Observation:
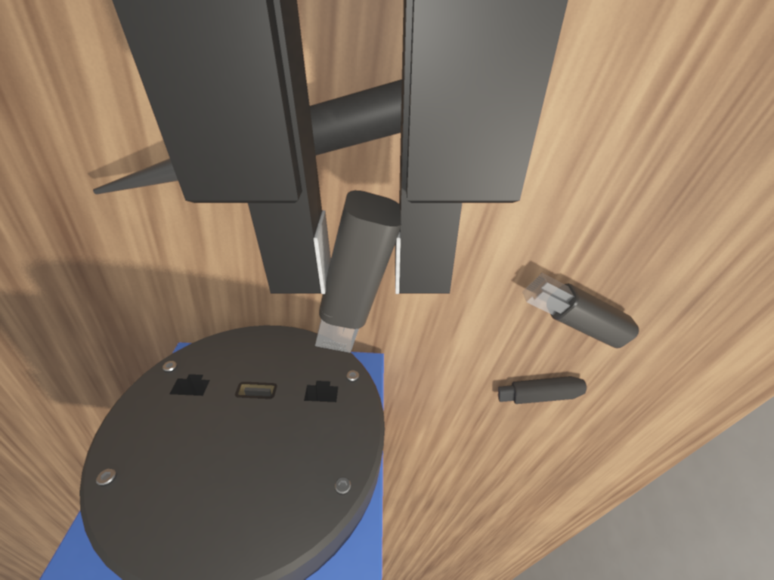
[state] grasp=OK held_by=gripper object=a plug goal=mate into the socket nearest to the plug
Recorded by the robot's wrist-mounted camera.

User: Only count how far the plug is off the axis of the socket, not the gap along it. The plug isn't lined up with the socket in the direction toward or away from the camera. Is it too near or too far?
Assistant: Too near
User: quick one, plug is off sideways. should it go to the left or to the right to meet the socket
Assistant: to the left
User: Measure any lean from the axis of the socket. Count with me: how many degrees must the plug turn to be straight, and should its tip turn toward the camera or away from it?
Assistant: 4 degrees, toward the camera.
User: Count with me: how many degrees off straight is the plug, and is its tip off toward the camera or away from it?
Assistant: 4 degrees, away from the camera.
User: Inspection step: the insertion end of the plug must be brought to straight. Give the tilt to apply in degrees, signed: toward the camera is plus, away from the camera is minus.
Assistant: 4°
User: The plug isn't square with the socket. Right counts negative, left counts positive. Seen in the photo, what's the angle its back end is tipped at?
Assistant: -11°
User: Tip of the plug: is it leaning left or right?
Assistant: Left.
